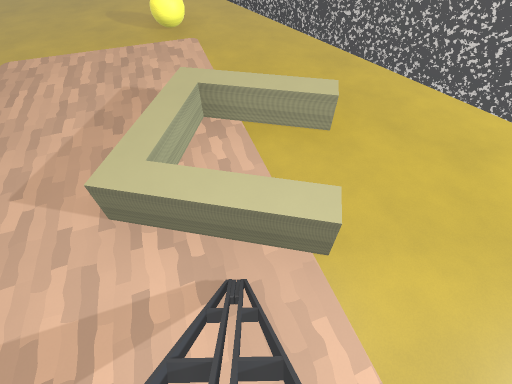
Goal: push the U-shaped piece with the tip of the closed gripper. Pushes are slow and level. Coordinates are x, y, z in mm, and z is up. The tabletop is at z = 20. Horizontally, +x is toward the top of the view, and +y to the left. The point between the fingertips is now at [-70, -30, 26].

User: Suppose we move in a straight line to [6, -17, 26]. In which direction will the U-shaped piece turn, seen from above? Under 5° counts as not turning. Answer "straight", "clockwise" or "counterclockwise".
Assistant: straight
